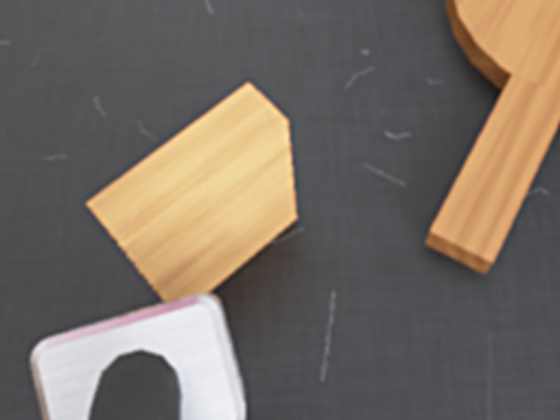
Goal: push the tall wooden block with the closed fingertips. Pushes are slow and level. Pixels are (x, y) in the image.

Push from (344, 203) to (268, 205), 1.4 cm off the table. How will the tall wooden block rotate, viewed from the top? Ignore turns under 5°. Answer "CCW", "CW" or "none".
CCW
